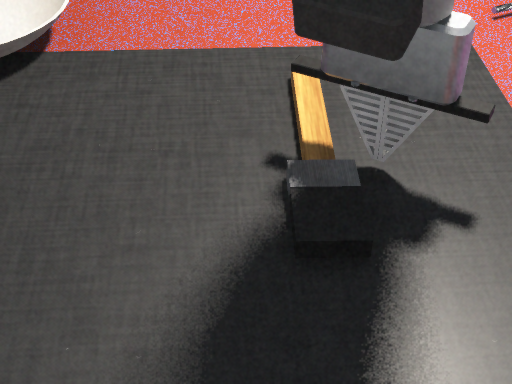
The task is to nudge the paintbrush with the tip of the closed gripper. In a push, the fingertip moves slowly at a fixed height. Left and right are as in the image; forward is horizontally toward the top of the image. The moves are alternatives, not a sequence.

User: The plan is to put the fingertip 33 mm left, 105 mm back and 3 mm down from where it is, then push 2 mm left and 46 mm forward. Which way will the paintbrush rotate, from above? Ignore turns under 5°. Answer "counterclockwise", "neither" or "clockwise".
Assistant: neither

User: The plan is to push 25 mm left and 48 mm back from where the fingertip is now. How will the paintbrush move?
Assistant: It slides, and turns clockwise by about 10° (seen from above).

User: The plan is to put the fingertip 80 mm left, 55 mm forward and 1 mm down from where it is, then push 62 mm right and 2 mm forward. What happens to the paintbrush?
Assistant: It slides, and turns clockwise by about 20° (seen from above).

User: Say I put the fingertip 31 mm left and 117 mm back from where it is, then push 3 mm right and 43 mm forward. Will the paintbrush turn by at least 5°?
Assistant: No

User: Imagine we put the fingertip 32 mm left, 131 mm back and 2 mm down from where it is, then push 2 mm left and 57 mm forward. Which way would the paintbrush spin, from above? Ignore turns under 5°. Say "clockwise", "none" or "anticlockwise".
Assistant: none

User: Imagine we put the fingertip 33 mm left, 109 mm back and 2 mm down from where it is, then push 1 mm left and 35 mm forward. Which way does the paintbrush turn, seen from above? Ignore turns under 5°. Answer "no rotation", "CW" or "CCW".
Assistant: no rotation

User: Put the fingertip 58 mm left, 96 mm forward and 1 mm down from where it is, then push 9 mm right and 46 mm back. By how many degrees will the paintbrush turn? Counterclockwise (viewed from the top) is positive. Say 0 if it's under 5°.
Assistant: 0
